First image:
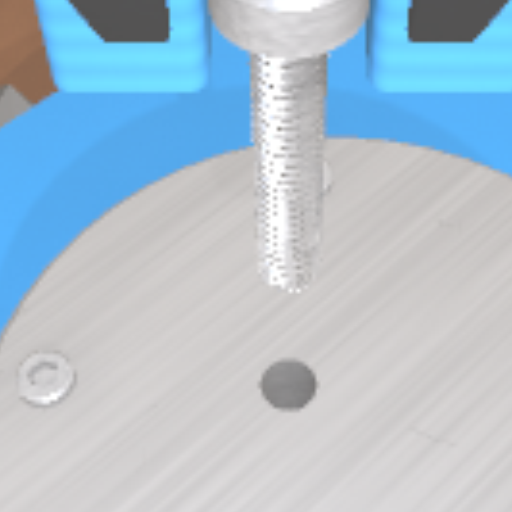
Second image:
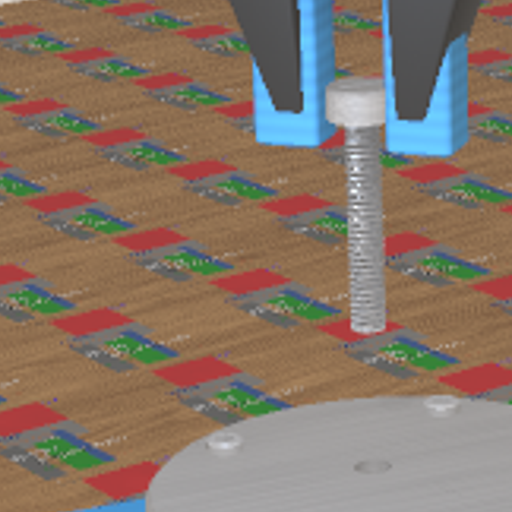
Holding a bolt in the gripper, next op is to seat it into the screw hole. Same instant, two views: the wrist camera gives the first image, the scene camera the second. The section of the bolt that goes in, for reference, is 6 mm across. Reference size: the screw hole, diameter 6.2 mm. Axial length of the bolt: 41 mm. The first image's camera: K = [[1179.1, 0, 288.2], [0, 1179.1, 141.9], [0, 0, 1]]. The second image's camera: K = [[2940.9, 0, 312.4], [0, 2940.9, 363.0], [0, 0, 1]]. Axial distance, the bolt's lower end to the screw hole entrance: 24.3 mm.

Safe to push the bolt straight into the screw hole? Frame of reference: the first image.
Yes. It's lined up and straight, so guide it straight in.
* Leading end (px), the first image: (288, 267)
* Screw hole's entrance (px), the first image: (288, 384)
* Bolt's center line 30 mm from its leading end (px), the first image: (288, 51)
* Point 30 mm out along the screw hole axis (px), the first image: (288, 234)
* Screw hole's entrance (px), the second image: (372, 466)
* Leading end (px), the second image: (368, 327)
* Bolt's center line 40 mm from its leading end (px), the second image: (361, 89)
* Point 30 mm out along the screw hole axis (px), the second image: (367, 295)
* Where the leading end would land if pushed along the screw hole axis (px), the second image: (372, 466)
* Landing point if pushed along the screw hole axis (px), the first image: (288, 384)
